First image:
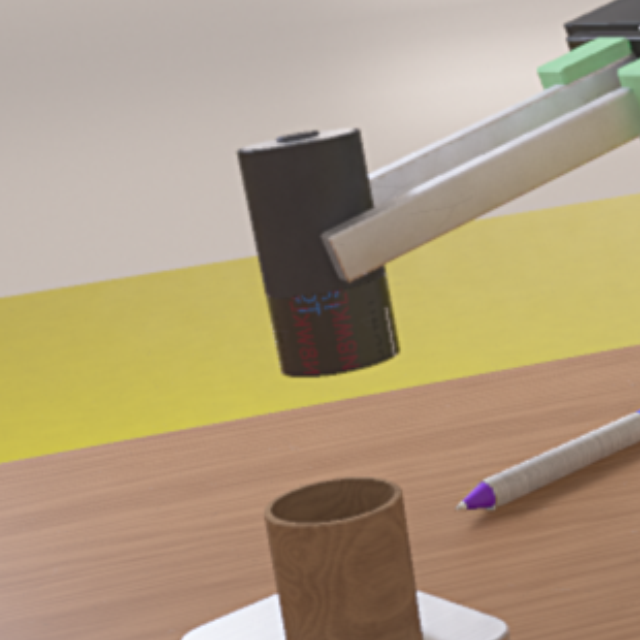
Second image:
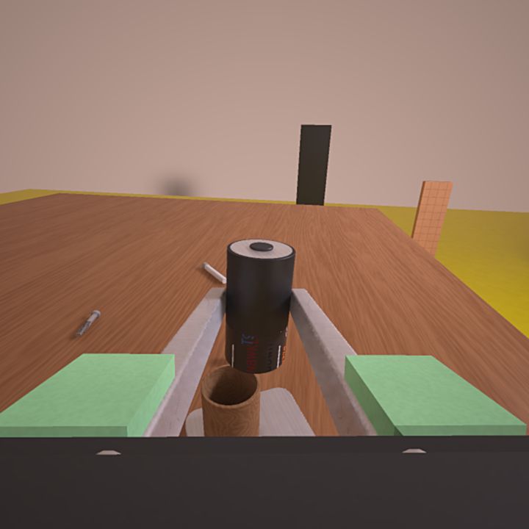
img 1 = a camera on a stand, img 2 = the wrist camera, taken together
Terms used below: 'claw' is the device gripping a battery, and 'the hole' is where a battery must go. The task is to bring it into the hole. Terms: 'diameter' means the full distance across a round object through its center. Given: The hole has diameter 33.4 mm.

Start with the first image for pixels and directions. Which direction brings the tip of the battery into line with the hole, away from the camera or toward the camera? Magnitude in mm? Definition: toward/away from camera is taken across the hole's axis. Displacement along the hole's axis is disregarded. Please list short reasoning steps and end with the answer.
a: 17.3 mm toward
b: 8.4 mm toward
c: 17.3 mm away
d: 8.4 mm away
The first image: tip at (341, 361), hole at (333, 500)
The second image: tip at (254, 353), hole at (230, 383)
Let g be the gap along the axis, d the offset away from the first image's camera, and s the offset to the right in the first image
s ≈ 7.8 mm
In the first image it looks 36.7 mm out along the axis: 0.95 g + 0.32 d = 36.7
In the second image it looks 13.5 mm across the axis (right is positive): 0.94 d - 0.35 s = 13.5
Solving: g = 32.8 mm, d = 17.3 mm
Final answer: a
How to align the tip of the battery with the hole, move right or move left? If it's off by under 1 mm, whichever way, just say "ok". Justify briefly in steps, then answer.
Tip at (341, 361), hole at (333, 500)
Gap along the axis ≈ 32.9 mm
Pushed straight in, it lands at (358, 475)
Its miss has a component of 28.8 px right
Scale that way ≈ 3.7 px/mm
Offset = 28.8 / 3.7 = 7.8 mm
Final answer: Left
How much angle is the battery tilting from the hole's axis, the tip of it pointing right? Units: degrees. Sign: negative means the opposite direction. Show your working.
Tip at (341, 361)
50 mm back along its center line: (306, 180)
If it were straight, that would be at (313, 179)
The difference has a component of 7.2 px left
At about 3.81 px/mm, that's 7.2 / 3.81 = 1.9 mm
Its rear end leans asin(1.9 / 50) = 2° that way, so its tip points right
Final answer: 2
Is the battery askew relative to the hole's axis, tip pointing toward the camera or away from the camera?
Toward
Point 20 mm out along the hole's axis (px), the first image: (321, 428)
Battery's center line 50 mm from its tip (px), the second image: (260, 269)
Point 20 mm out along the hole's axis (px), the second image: (230, 358)
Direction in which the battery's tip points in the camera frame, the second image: [-0.06, 0.94, 0.34]
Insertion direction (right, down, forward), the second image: [-0.03, 0.93, 0.37]
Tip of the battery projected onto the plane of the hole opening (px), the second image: (254, 399)
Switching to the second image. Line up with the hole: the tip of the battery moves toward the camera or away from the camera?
Away
